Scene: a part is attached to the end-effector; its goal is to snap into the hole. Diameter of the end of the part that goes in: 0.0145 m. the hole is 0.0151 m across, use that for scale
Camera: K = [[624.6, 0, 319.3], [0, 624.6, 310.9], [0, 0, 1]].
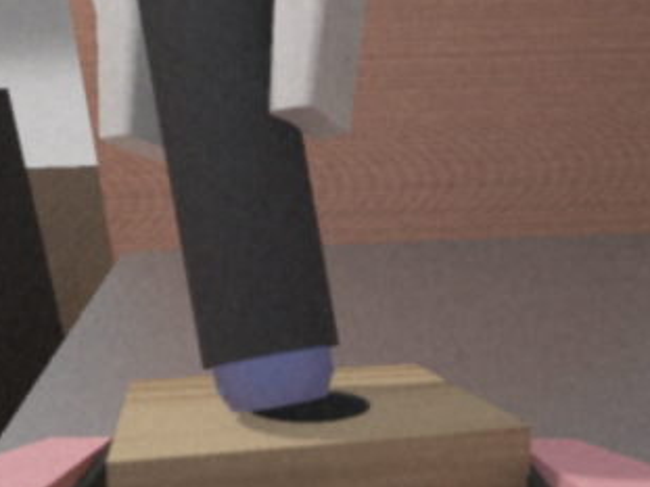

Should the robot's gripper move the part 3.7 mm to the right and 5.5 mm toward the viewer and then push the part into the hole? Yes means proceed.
No. That move goes the wrong way. Swing the part's back end 10 degrees to the right and 13 degrees toward the viewer, pivoting on its tip. Move the part 3.7 mm to the right and 5.5 mm away from the viewer. Then slide it straight in.
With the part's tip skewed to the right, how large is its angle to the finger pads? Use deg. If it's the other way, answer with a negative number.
12
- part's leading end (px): [280, 403]
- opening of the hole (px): [309, 404]
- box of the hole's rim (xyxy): [251, 390, 367, 421]
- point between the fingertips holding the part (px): [219, 136]
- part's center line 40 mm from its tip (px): [224, 89]
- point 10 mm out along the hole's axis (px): [308, 328]
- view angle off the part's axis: 87 degrees
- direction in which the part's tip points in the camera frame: [0.18, 0.98, -0.09]
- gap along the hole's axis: 1.7 mm
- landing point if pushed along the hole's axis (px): [280, 417]
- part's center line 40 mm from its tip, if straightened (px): [275, 58]
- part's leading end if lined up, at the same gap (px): [309, 391]
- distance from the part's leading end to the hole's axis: 6.6 mm
